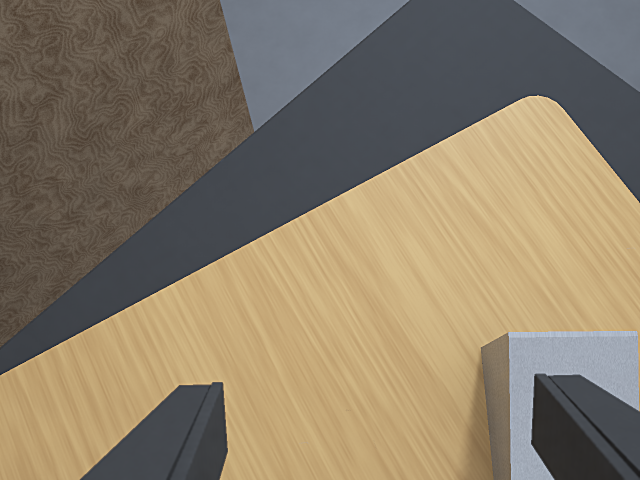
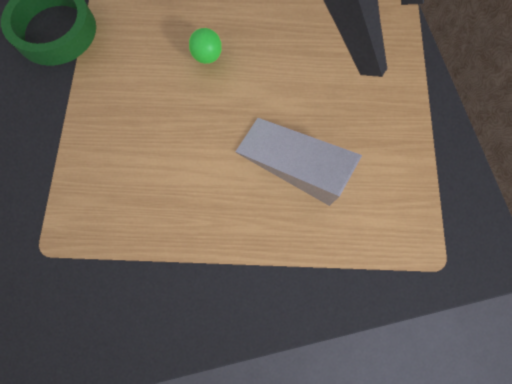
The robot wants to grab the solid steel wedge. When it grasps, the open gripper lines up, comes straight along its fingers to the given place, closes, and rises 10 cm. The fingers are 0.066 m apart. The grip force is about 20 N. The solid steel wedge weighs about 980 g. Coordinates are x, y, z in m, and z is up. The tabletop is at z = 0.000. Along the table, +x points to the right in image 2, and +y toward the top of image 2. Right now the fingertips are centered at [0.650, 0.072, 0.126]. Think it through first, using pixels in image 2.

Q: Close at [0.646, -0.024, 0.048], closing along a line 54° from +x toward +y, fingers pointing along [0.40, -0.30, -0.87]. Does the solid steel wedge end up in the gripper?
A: Open fingertips: [347, 214] and [384, 158]
Their height above the table: 0.048 m
Way in: clear.
Between the pads: nothing. They close 0.008 m to the side of it.
Answer: No
